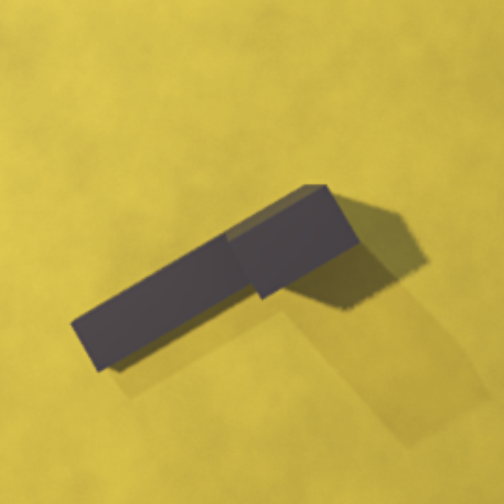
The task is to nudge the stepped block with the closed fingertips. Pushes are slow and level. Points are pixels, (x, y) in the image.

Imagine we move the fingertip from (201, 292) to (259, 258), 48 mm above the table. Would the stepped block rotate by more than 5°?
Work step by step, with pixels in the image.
In the image, it goes mostly right.
The center of mass is at (250, 254). Projected to the push's height, it's at (253, 261).
The push's line passes through the center of mass.
Pushing right, through the center of mass, slides it with almost no turn.
Answer: No
